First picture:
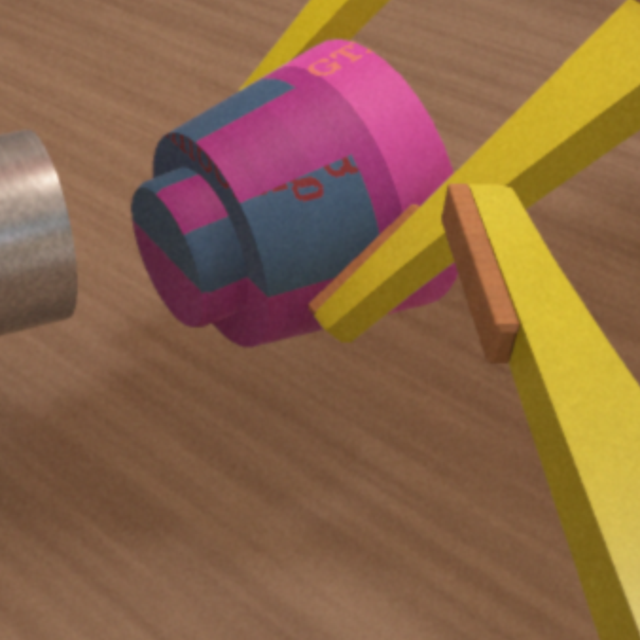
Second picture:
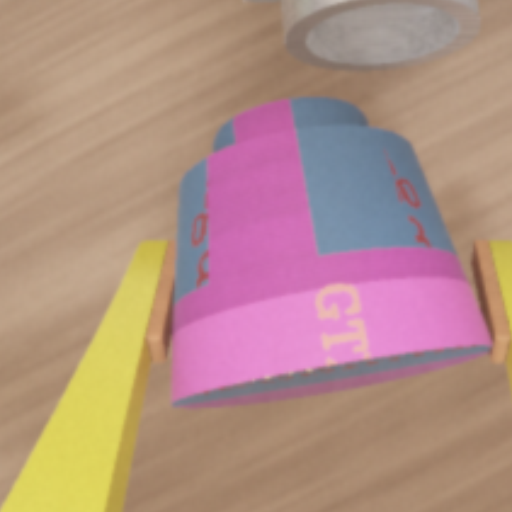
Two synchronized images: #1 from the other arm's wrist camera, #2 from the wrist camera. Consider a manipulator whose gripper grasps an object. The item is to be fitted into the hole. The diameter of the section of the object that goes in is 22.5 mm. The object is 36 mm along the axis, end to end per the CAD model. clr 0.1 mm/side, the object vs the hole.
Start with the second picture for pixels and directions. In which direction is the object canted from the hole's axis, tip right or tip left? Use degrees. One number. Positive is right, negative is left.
-5
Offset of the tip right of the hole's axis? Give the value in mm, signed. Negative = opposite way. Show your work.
Tip at [289, 130], hole at [383, 36]
Gap along the axis ≈ 13.3 mm
Pushed straight in, it lands at [283, 44]
Its miss has a component of 100.3 px left
Scale that way ≈ 6.81 px/mm
Offset = 100.3 / 6.81 = 14.7 mm
Answer: -14.7
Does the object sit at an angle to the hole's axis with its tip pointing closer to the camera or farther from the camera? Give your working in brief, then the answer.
If it were straight, the object would be seen about 74° from end-on
It's seen about 67° from end-on
Its rear end leans 74 - 67 = 7° closer to the camera, so its tip points farther from the camera
Answer: Farther
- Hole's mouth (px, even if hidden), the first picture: [45, 224]
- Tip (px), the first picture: [165, 257]
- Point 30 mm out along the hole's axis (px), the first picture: [226, 183]
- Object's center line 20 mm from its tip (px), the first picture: [283, 209]
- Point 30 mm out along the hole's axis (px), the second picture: [404, 237]
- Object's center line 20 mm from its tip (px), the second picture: [313, 265]
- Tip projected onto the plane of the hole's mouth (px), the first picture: [77, 278]
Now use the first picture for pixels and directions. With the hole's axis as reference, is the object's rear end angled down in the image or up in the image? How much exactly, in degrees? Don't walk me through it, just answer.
8 degrees up
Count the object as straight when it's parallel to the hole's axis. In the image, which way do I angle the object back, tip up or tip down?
Tip up
